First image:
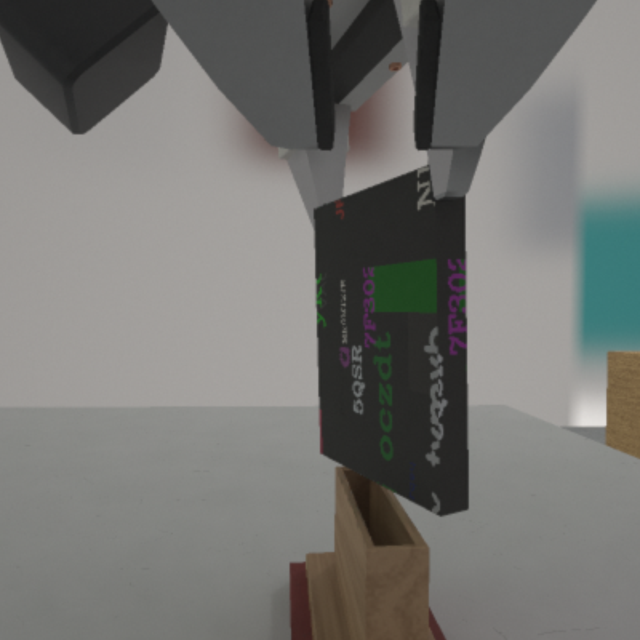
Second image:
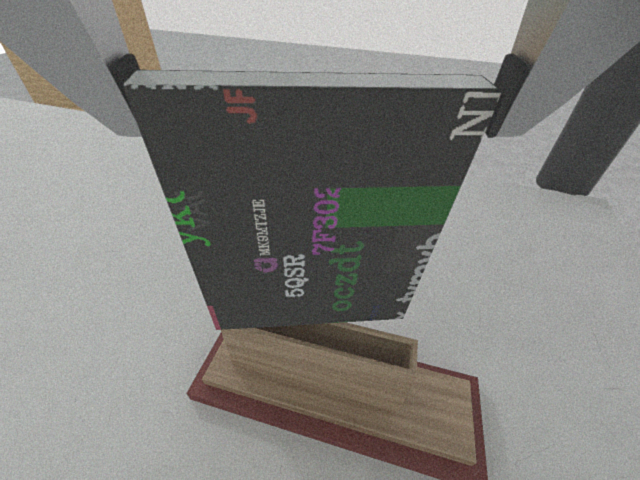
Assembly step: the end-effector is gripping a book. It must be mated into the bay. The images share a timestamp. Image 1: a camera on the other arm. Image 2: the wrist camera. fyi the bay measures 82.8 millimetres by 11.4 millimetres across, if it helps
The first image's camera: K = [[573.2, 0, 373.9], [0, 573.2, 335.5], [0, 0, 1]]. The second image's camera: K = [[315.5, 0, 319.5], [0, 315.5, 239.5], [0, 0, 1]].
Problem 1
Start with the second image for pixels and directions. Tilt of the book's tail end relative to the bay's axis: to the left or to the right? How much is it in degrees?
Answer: 1 degree right
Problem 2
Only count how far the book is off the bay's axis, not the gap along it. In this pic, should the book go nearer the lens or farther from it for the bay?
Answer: Nearer
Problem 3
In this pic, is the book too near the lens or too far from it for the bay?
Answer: Too far
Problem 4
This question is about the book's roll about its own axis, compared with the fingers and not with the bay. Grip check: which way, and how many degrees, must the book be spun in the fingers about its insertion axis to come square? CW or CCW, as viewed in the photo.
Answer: CW 5°
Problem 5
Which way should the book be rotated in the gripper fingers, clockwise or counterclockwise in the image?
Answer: Clockwise
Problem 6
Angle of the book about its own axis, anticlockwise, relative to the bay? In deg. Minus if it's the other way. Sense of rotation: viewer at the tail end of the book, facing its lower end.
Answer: 21
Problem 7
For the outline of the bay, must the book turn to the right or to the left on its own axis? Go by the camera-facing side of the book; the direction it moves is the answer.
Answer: left
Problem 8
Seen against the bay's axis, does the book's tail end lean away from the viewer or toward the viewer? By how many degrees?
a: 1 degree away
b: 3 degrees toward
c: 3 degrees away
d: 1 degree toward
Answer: b
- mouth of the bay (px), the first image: (372, 497)
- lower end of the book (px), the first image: (382, 477)
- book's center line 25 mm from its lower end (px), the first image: (381, 406)
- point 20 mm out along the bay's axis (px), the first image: (373, 439)
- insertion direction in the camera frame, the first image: [-0.01, 1.00, 0.02]
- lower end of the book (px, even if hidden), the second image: (311, 314)
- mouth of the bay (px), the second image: (317, 331)
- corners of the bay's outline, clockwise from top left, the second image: (238, 300), (411, 343), (409, 368), (227, 319)
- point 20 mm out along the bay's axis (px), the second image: (317, 304)
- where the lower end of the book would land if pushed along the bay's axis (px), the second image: (311, 321)
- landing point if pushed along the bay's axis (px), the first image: (382, 494)
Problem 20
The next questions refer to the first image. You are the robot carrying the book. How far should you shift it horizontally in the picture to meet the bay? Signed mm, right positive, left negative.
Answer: -3.4 mm
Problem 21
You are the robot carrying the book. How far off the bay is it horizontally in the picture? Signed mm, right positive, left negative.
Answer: +3.4 mm
